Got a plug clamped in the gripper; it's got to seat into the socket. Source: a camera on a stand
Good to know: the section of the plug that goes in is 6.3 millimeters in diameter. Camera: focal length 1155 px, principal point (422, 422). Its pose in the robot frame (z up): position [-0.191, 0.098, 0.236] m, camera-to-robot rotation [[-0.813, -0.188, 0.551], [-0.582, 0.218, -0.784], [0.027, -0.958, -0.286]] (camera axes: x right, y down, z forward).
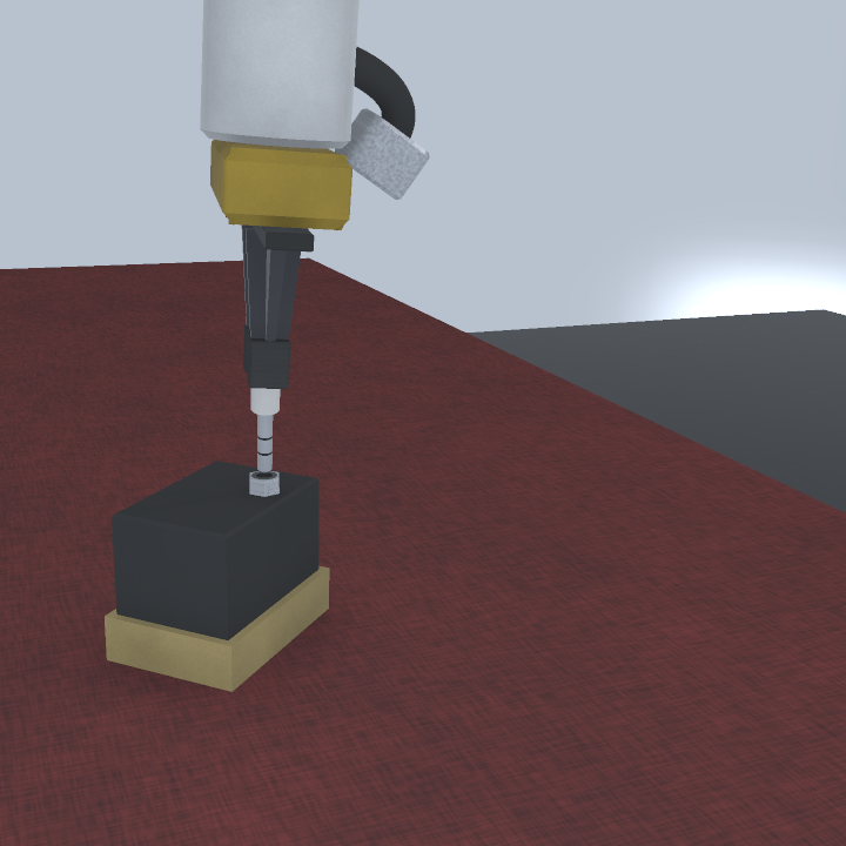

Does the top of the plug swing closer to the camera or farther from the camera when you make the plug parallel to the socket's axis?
farther
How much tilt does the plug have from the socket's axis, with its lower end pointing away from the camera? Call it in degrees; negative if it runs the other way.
13
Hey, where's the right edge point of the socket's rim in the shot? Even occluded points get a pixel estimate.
(272, 475)
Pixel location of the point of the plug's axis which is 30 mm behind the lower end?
(265, 408)
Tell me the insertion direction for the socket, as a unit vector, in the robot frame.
[0.00, 0.00, -1.00]
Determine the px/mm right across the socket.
2.4
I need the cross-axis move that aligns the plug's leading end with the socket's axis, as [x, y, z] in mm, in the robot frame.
[0.2, 0.0, 0.0]
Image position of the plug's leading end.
(264, 469)
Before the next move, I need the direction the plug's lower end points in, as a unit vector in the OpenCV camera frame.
[-0.08, 0.87, 0.50]
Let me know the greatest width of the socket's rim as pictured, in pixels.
16 px
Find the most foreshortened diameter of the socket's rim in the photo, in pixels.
5 px
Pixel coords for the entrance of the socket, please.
(264, 475)
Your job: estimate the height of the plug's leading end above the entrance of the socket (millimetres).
2.5 mm
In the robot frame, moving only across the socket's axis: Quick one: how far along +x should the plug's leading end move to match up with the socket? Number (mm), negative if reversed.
0.2
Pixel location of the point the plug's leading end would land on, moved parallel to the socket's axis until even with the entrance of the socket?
(264, 475)
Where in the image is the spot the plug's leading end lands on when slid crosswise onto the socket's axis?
(264, 469)
